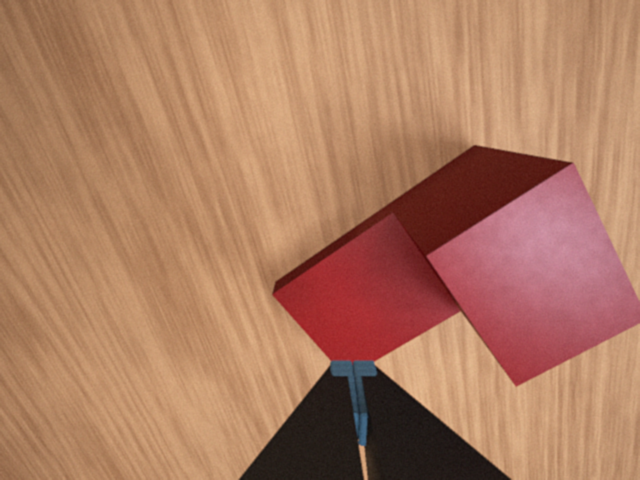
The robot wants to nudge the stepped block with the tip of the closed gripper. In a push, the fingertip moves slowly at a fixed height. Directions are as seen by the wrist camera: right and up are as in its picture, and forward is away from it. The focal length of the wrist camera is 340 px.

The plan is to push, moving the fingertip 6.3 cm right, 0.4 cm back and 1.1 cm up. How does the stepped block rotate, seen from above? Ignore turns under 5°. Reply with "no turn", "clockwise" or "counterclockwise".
counterclockwise
